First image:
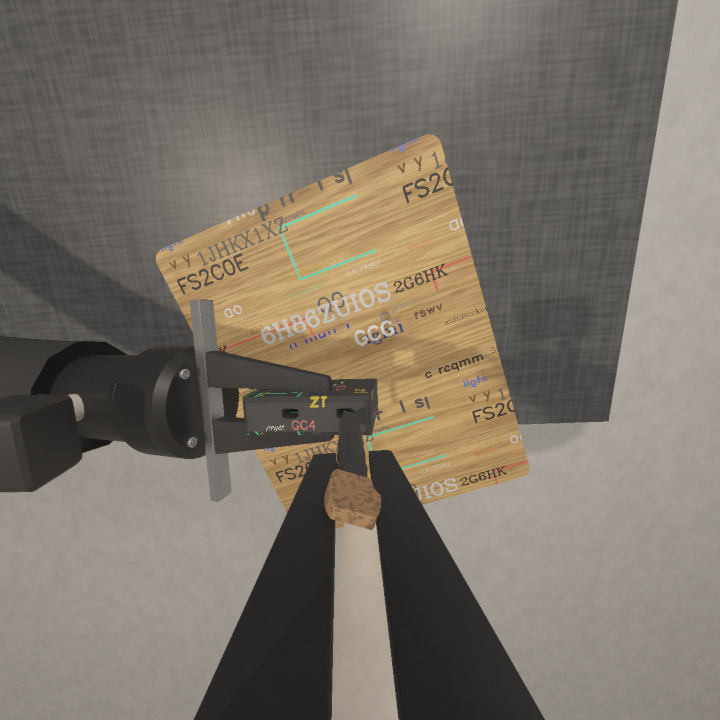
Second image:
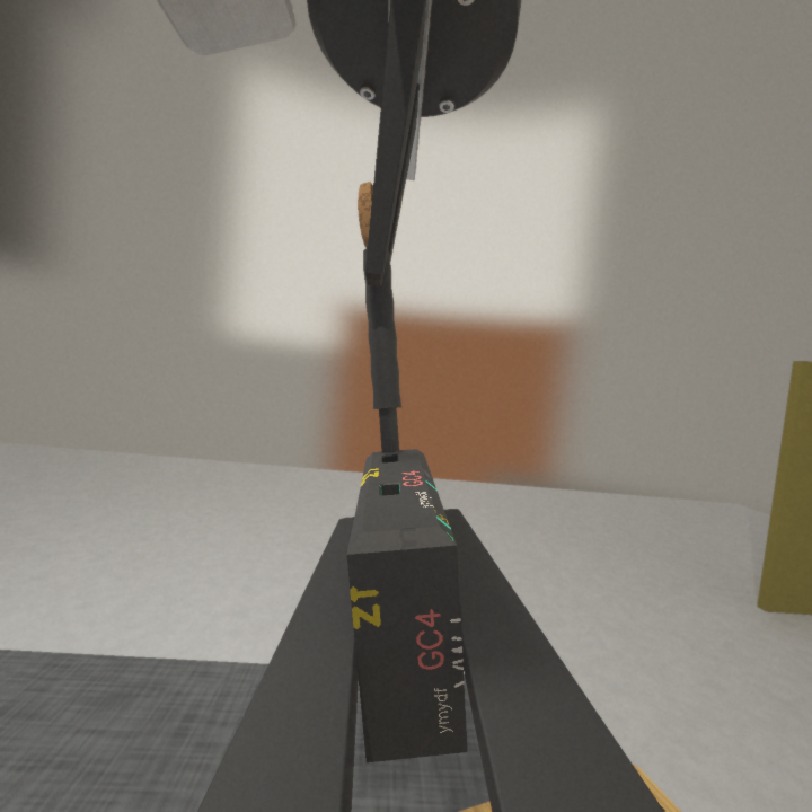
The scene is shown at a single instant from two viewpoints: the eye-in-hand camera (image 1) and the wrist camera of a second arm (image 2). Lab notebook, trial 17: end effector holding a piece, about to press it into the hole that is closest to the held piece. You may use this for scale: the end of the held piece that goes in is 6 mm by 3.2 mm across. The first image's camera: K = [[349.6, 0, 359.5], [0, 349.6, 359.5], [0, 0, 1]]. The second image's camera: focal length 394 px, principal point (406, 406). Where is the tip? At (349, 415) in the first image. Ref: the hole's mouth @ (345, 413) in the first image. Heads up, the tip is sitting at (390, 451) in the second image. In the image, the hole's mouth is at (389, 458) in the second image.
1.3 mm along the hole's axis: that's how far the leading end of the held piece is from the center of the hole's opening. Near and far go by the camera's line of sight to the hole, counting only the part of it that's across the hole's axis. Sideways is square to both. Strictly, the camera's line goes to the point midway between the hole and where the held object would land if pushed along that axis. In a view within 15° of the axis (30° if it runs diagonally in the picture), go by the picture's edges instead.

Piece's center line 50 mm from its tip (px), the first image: (351, 470)
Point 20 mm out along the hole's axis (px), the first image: (335, 430)
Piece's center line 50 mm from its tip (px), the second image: (377, 270)
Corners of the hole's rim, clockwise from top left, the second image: (382, 455), (397, 454), (397, 461), (381, 462)
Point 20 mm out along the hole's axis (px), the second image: (384, 383)
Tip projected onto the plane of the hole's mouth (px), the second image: (391, 456)
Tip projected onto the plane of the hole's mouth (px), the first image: (350, 414)
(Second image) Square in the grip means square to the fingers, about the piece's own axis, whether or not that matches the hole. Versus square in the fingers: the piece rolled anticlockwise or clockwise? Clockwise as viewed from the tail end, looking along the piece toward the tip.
Clockwise
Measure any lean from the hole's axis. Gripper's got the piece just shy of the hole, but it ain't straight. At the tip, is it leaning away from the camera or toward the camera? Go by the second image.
Toward
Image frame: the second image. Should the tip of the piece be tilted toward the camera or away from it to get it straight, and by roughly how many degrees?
Away from the camera, 10°
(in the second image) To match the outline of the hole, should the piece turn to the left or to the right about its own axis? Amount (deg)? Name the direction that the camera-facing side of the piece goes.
Right, 20°
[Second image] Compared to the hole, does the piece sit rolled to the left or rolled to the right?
Left
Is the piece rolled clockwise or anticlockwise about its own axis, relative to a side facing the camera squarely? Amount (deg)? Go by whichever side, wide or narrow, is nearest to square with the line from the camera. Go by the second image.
Clockwise, 21°
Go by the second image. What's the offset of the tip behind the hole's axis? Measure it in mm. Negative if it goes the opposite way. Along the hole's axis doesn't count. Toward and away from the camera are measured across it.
+2.1
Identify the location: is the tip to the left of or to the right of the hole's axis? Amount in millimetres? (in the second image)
Right, 0.4 mm
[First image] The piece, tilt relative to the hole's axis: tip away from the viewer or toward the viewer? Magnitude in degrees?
Away, 5°
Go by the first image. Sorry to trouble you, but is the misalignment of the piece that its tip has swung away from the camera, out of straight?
Yes
